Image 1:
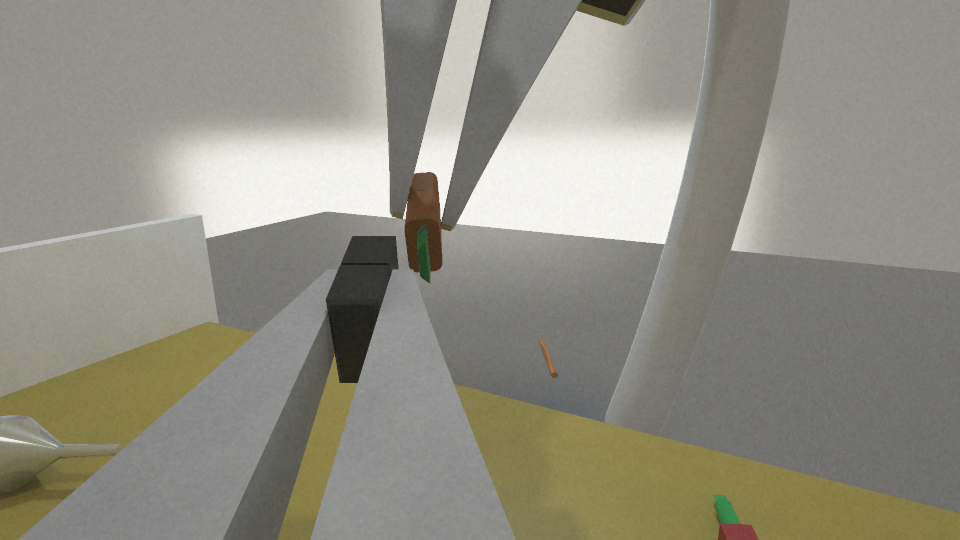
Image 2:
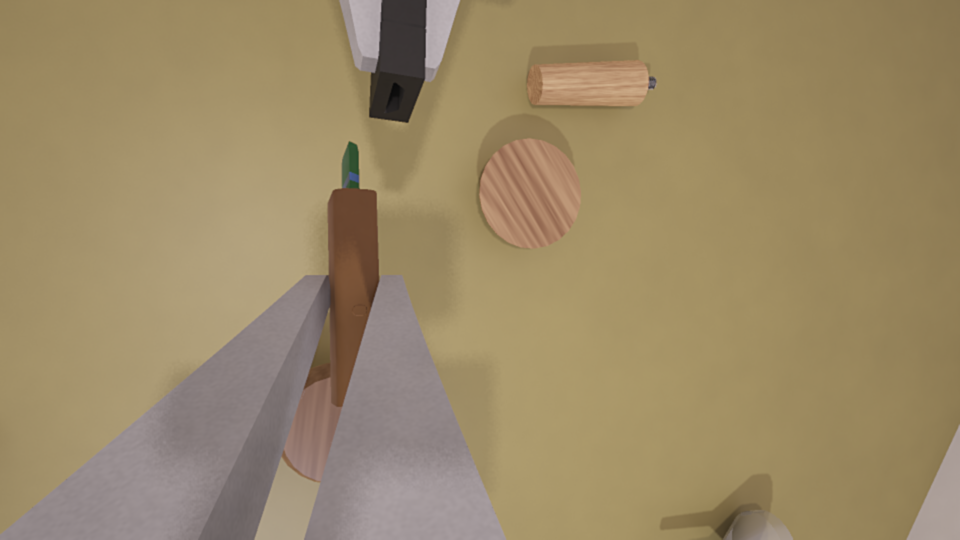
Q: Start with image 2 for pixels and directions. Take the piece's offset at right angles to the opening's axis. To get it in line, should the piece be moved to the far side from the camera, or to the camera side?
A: To the camera side, 2.7 mm.
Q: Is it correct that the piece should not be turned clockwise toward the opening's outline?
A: Yes
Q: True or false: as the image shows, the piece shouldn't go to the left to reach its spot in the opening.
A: True
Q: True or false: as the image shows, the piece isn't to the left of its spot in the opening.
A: False
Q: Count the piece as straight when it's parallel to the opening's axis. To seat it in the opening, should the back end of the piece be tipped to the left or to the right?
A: left
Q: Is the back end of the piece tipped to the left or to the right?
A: right
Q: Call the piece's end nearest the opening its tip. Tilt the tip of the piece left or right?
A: Right
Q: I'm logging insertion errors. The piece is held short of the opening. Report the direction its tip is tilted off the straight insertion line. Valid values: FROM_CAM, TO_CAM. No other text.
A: TO_CAM
